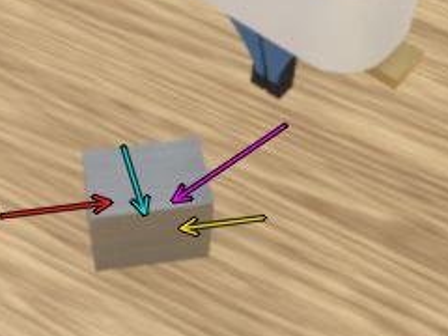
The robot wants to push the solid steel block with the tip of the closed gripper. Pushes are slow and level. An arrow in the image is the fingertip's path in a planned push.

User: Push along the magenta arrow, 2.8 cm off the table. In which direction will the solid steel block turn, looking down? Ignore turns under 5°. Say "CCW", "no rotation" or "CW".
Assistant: CW
